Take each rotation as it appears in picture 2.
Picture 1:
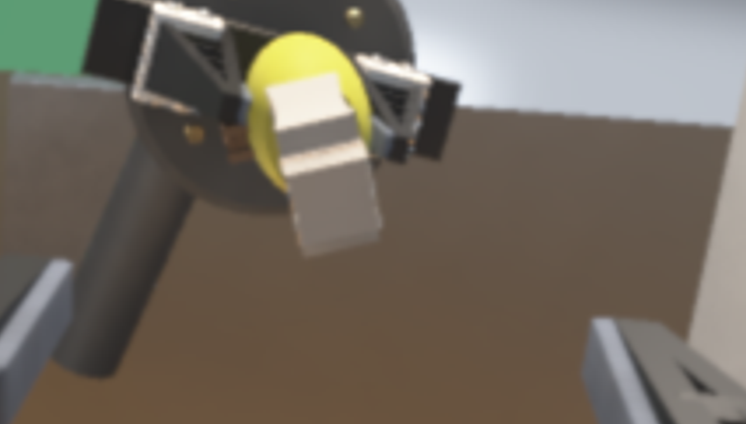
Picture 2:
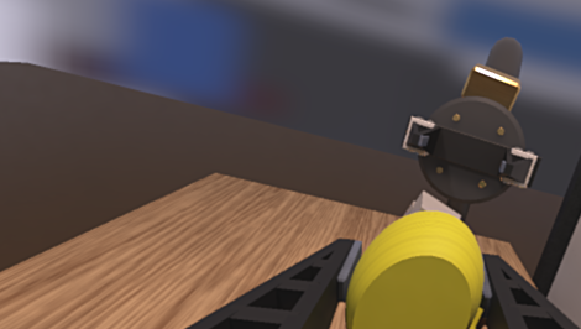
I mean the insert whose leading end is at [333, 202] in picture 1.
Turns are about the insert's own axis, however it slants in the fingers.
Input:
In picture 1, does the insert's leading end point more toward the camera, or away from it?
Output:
toward
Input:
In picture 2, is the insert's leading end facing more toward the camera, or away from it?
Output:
away
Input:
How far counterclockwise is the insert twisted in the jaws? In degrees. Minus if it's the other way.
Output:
-28
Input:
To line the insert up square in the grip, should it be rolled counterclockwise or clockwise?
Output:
counterclockwise
